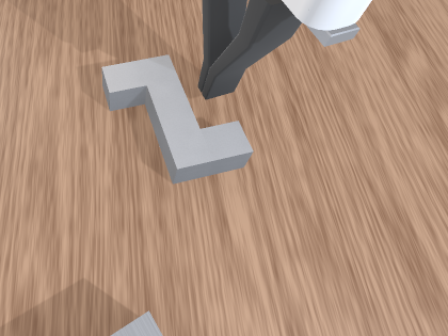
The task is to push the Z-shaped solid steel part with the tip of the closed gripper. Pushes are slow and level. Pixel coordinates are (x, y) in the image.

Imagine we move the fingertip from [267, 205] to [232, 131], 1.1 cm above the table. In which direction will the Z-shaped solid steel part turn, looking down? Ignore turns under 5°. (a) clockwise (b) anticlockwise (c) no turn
b
